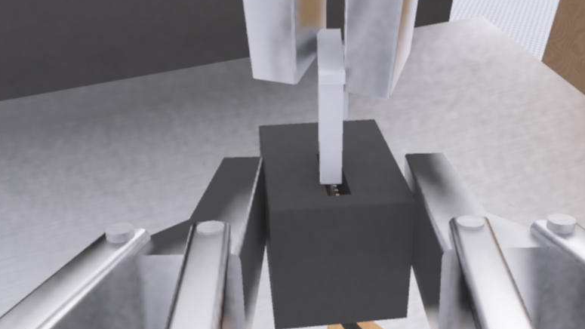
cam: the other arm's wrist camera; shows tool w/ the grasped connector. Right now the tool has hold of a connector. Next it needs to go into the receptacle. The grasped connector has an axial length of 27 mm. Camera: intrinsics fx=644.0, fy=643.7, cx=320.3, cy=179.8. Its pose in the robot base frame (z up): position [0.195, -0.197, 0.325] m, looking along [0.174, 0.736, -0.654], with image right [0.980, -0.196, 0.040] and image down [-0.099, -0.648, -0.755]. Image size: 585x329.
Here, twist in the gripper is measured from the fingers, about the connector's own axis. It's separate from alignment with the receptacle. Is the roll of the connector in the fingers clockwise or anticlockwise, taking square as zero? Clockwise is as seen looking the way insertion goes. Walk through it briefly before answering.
Across its leading end, its midline runs from [319, 159] to [339, 158]
Square in the fingers, that would run from [319, 157] to [338, 160]
So it's rolled about 18° anticlockwise
=> Anticlockwise

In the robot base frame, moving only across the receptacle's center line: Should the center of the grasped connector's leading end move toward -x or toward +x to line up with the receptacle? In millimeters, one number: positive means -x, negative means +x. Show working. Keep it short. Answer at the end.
Move to the right ≈ 0.8 mm, along [0.98, -0.21, 0.04]
Move further from the camera ≈ -2.3 mm, along [0.22, 0.96, -0.20]
x: 0.8 × 0.98 + -2.3 × 0.22 = 0.3 mm
=> -0.3

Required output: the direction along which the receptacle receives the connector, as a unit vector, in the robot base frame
[0.00, -0.20, -0.98]

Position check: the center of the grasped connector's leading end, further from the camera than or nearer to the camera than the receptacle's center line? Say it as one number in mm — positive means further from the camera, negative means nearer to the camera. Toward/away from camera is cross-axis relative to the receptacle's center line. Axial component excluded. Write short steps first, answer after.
Leading end at [329, 158], receptacle at [332, 173]
Gap along the axis ≈ 2.4 mm
Pushed straight in, it lands at [329, 168]
Its miss has a component of 4.9 px further from the camera
Scale that way ≈ 2.12 px/mm
Offset = 4.9 / 2.12 = 2.3 mm
=> 2.3

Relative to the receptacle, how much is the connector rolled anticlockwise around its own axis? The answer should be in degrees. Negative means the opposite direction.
-6

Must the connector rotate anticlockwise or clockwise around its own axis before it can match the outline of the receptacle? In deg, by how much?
6° anticlockwise

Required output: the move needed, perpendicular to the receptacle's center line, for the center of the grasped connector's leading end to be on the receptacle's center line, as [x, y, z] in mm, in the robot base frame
[0.3, -2.4, 0.5]

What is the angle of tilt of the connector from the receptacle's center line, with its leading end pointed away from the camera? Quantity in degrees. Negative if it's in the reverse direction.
8

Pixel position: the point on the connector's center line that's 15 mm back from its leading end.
[329, 101]

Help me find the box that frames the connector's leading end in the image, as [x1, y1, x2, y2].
[318, 135, 341, 184]

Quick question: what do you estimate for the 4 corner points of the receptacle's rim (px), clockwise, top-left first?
[316, 154], [337, 152], [351, 194], [328, 196]

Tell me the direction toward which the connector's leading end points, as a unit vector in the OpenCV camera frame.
[0.00, 0.79, 0.61]

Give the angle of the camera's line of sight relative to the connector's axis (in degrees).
55

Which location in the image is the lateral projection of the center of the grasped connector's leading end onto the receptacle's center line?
[332, 163]
